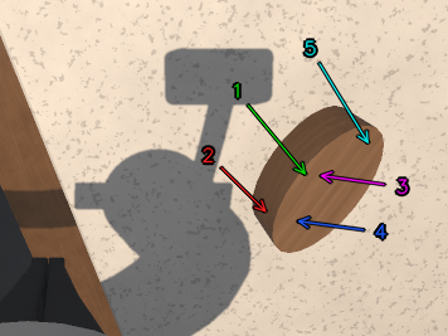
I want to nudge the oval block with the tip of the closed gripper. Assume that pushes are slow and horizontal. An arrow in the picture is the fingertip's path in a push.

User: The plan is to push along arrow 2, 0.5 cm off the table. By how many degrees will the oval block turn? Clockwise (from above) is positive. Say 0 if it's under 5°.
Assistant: -28
